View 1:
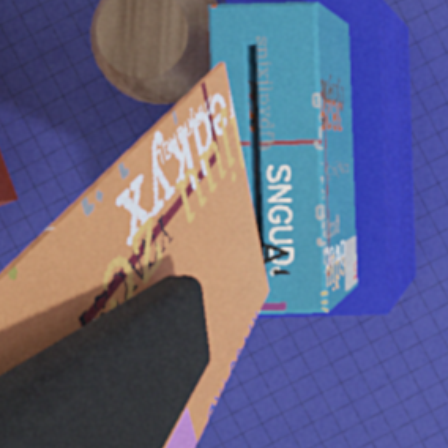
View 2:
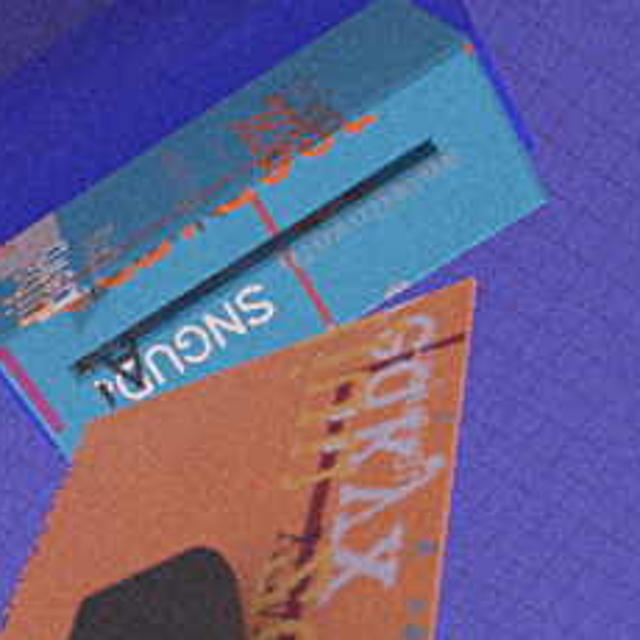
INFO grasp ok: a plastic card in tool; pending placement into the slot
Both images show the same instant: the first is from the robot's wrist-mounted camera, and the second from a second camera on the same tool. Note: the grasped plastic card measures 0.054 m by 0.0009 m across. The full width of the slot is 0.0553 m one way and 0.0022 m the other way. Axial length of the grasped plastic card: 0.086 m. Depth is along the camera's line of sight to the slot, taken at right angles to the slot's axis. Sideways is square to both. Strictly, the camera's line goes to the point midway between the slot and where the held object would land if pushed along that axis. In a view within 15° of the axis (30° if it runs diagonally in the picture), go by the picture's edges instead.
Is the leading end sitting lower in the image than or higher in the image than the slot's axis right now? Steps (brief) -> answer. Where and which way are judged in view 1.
Leading end at [246, 184], slot at [254, 162]
Gap along the axis ≈ 18.3 mm
Pushed straight in, it lands at [273, 180]
Its miss has a component of 19.8 px toward the bottom of the picture
Scale that way ≈ 4.26 px/mm
Offset = 19.8 / 4.26 = 4.6 mm
Answer: lower
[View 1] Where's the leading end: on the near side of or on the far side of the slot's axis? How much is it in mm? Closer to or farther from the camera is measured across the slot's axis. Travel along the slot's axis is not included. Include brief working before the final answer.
View 1: leading end at [246, 184], slot at [254, 162]
View 2: leading end at [267, 356], slot at [252, 261]
Let g be the gap along the axis, d the offset away from view 1's camera, and s the offset downward in view 1
s ≈ 4.6 mm
In view 1 it looks 2.0 mm out along the axis: 0.31 g + 0.95 d - 0.04 s = 2.0
In view 2 it looks 10.9 mm out along the axis: 0.38 g - 0.92 d + 0.1 s = 10.9
Solving: g = 18.5 mm, d = -3.7 mm
Answer: near side, 3.7 mm
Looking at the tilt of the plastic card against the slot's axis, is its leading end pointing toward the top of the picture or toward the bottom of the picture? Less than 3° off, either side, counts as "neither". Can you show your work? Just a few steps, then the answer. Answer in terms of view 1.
Leading end at [246, 184]
30 mm back along its center line: [195, 262]
If it were straight, that would be at [187, 193]
The difference has a component of 70.4 px toward the bottom of the picture
At about 5.71 px/mm, that's 70.4 / 5.71 = 12.3 mm
Its tail end leans asin(12.3 / 30) = 24° that way, so its leading end points toward the top of the picture
Answer: up
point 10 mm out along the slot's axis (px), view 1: [239, 163]
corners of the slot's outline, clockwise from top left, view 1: [245, 45], [255, 44], [263, 278], [254, 279]
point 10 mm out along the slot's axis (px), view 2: [267, 287]
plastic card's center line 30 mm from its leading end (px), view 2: [219, 516]
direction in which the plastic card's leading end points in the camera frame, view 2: [0.26, -0.61, 0.75]
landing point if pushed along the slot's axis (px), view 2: [239, 303]
